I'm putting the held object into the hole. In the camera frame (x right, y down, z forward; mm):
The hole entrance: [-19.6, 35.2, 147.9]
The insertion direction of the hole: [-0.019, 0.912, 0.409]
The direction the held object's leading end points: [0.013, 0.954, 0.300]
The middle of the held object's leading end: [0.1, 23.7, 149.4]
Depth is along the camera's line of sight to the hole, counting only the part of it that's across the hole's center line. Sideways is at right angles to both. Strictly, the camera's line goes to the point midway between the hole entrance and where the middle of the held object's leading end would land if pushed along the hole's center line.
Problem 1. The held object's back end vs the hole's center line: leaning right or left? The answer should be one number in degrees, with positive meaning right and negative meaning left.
-1
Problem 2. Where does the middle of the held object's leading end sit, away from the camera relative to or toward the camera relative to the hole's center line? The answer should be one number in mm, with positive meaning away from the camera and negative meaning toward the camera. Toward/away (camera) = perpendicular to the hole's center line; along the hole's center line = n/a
5
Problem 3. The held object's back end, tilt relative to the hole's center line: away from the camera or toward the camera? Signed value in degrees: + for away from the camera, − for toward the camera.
7
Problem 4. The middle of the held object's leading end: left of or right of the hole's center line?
Right
